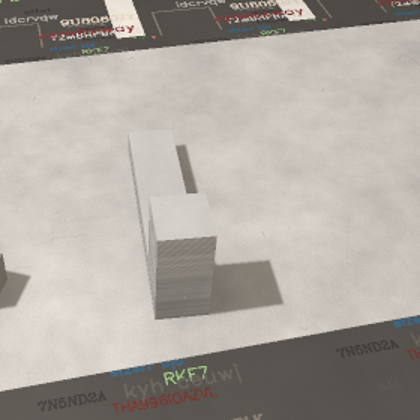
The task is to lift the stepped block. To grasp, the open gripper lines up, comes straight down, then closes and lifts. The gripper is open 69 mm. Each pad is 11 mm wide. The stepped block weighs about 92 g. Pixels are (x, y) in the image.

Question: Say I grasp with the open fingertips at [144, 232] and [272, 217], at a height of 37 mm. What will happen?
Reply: It's held firmly, and lifts cleanly.
